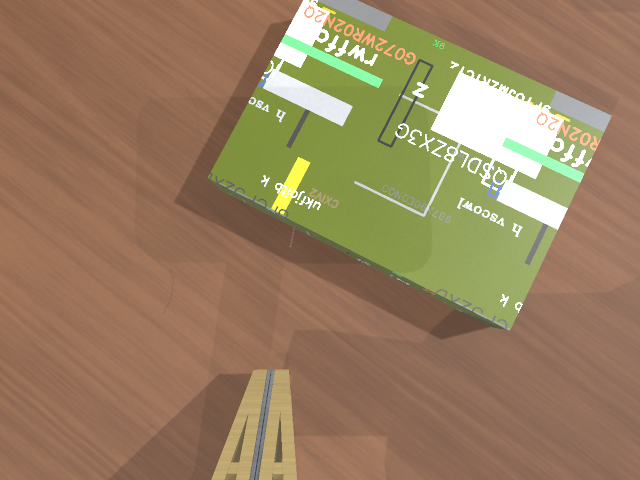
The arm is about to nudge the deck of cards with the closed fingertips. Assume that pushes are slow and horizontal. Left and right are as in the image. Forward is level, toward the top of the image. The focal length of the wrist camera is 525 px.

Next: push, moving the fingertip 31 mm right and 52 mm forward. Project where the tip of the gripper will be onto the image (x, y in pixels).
[387, 186]

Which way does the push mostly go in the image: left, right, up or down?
up

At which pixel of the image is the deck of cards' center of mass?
[403, 156]

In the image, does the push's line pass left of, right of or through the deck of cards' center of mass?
Through it

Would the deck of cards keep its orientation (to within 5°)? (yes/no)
yes
